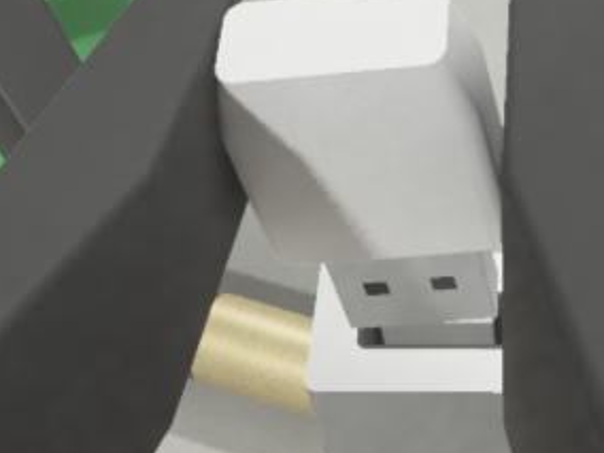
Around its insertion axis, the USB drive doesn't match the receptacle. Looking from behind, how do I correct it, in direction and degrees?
Clockwise by 2°
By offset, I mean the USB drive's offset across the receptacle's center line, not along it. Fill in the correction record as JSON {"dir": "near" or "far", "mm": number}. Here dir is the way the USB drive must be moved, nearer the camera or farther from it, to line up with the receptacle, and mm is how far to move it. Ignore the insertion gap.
{"dir": "far", "mm": 3.0}
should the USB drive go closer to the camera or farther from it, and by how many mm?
farther from the camera, 3.0 mm
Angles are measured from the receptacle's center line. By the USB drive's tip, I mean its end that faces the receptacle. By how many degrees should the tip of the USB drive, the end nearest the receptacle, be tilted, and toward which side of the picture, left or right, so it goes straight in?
5° to the left
